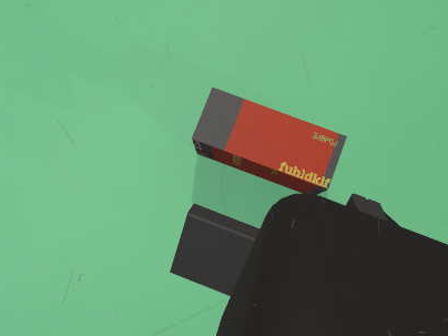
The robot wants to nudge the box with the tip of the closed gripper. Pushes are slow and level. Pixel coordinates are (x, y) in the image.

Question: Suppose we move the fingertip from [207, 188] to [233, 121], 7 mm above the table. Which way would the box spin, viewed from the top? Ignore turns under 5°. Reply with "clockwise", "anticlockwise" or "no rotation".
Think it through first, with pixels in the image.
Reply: In the image, it goes mostly up.
The center of mass is at [265, 145]. Projected to the push's height, it's at [264, 149].
The push's line passes left of the center of mass.
Pushing up, left of the center of mass, turns it clockwise.
Answer: clockwise
